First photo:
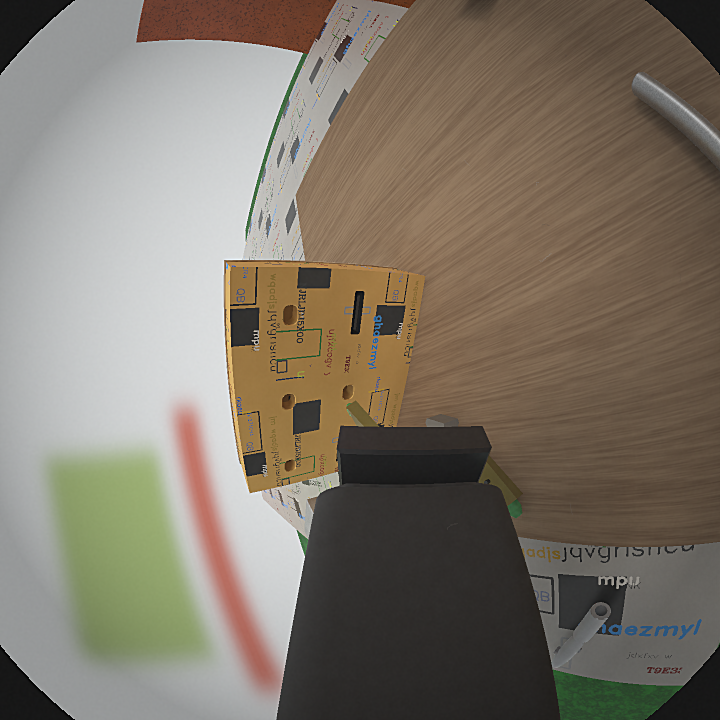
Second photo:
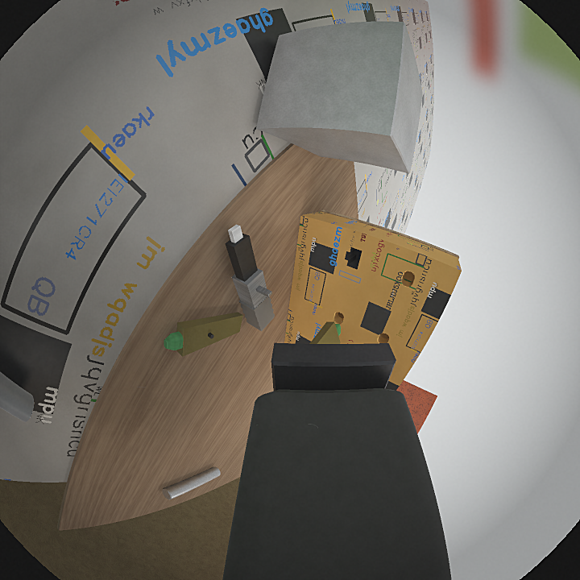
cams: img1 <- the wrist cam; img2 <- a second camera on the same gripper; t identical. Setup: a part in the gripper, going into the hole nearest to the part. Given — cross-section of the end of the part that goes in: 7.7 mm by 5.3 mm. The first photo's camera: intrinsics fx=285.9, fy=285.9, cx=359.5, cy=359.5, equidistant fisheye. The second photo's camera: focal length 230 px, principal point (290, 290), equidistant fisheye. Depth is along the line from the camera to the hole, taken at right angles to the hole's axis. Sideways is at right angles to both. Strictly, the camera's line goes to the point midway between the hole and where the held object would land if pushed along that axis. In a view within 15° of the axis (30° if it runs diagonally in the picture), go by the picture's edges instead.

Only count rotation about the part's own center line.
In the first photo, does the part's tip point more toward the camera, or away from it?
Away
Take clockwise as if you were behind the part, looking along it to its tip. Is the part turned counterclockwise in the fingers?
Yes
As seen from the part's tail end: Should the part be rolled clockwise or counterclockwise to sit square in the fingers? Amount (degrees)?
Clockwise, 22°
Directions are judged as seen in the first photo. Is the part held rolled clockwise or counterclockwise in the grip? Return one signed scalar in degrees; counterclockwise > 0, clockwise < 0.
+22
